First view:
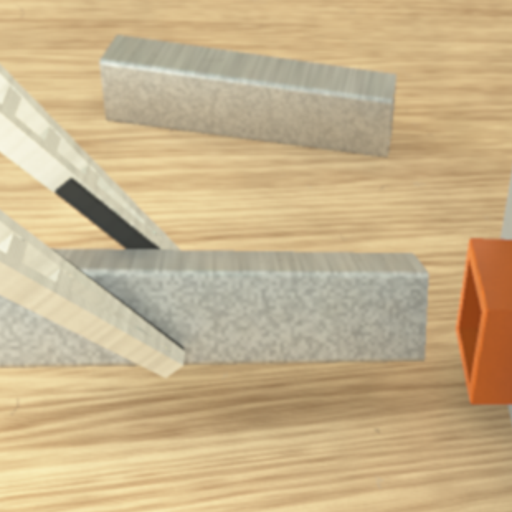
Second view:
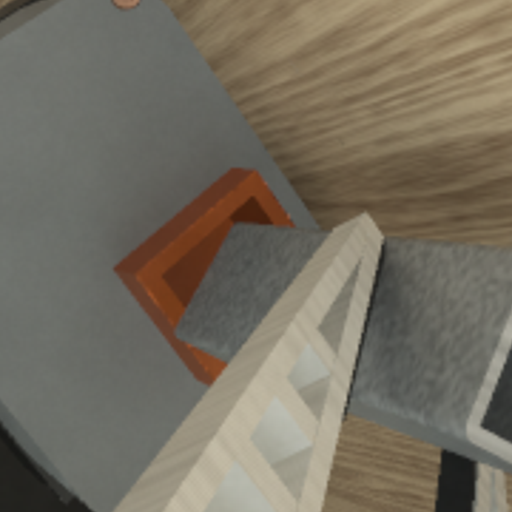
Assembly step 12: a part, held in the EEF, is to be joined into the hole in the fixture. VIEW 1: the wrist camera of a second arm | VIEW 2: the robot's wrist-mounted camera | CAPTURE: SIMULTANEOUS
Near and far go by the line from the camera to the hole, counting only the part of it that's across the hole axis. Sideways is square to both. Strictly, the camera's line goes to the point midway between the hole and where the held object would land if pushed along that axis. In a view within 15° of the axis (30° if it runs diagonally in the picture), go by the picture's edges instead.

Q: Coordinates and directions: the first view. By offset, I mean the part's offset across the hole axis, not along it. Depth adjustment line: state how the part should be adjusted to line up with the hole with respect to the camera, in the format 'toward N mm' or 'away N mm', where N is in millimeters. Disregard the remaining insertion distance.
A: away 2 mm
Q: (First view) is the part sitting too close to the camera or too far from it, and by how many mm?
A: too close to the camera, 2 mm
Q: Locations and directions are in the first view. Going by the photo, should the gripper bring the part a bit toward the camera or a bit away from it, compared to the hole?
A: A bit away from the camera, 2 mm.
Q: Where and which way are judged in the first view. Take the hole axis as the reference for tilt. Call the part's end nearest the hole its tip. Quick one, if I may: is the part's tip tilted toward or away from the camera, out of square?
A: Away
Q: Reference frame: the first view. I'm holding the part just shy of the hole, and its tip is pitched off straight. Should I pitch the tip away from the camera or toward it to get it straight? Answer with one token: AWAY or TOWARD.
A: TOWARD
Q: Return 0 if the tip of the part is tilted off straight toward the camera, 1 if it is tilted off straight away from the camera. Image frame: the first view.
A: 1
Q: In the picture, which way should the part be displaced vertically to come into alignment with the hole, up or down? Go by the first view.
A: Down
